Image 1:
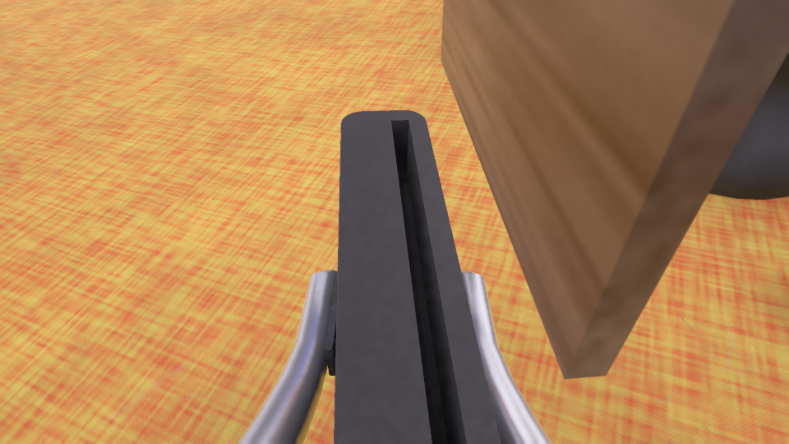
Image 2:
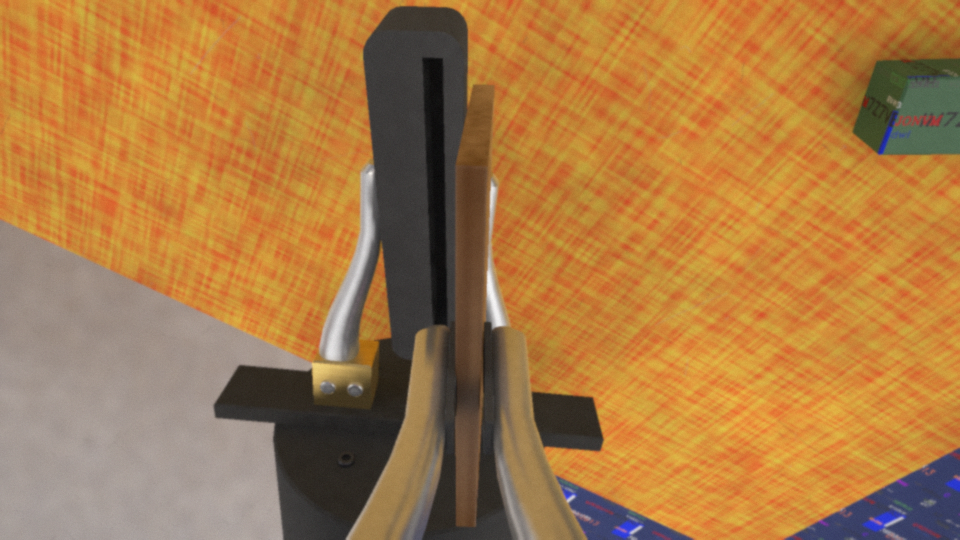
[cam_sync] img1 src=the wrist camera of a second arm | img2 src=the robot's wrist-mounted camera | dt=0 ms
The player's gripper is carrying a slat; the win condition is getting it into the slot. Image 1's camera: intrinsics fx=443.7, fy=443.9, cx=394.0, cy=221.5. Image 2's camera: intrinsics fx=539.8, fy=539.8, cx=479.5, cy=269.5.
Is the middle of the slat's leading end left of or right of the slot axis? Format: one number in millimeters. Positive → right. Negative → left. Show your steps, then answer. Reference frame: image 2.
Leading end at (479, 259), slot at (437, 218)
Gap along the axis ≈ 15.5 mm
Pushed straight in, it lands at (480, 220)
Its miss has a component of 43.1 px right
Scale that way ≈ 4.43 px/mm
Offset = 43.1 / 4.43 = 9.7 mm
Final answer: 9.7
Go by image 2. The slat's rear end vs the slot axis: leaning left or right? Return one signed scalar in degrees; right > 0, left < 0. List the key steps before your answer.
Leading end at (479, 259)
30 mm back along its center line: (470, 361)
If it were straight, that would be at (476, 368)
The difference has a component of 7.0 px left
At about 6.36 px/mm, that's 7.0 / 6.36 = 1.1 mm
Its rear end leans asin(1.1 / 30) = 2° that way, so its leading end points right
Final answer: -2
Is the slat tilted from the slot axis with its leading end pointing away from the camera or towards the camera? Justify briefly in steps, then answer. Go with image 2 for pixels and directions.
If it were straight, the slat would be seen about 35° from end-on
It's seen about 32° from end-on
Its rear end leans 35 - 32 = 3° towards the camera, so its leading end points away from the camera
Final answer: away
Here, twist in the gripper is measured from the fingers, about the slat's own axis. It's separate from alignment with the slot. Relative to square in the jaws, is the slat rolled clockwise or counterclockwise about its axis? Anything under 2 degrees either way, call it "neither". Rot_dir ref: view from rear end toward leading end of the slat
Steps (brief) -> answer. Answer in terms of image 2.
Across its leading end, its midline runs from (470, 259) to (488, 260)
Square in the fingers, that would run from (470, 259) to (488, 260)
So it's rolled about 0°
Final answer: neither
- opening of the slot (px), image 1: (417, 232)
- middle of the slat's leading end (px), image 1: (489, 155)
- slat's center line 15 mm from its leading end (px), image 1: (504, 50)
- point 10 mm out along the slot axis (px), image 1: (420, 186)
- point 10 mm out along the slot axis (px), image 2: (433, 242)
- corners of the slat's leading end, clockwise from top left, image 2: (473, 83), (494, 84), (483, 384), (468, 383)
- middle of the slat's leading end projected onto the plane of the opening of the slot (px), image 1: (474, 230)
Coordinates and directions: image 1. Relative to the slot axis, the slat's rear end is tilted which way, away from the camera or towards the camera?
away
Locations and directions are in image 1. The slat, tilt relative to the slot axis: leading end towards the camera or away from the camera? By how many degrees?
towards, 3 degrees
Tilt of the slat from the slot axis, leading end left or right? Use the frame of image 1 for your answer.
right
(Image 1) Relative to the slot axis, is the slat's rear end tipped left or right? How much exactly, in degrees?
left, 3 degrees
